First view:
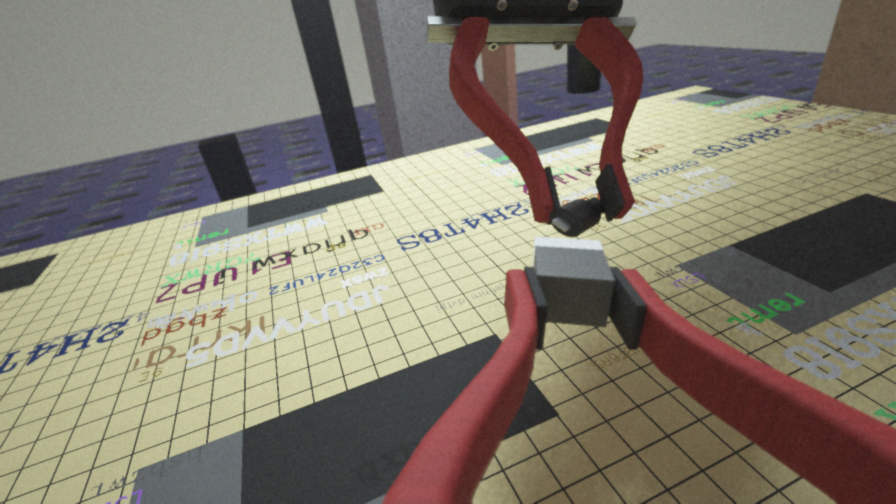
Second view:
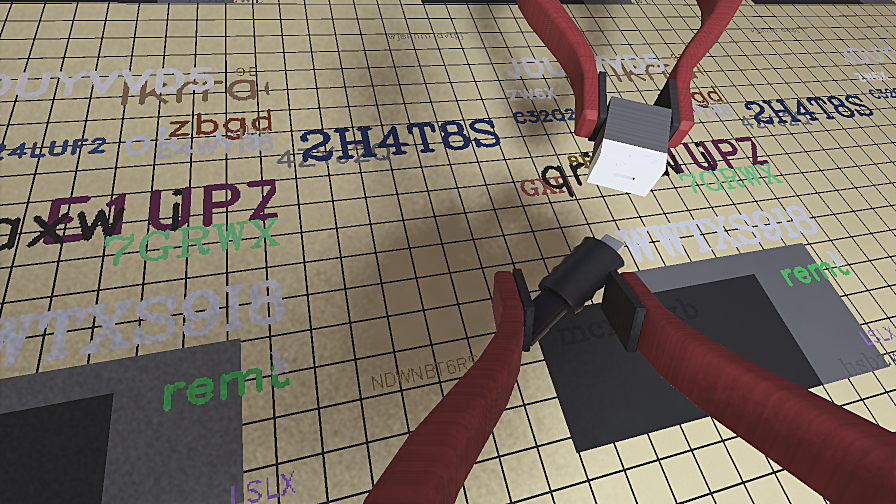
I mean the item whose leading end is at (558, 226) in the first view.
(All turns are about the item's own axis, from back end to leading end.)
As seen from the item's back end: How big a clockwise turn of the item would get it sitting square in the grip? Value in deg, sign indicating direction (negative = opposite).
25
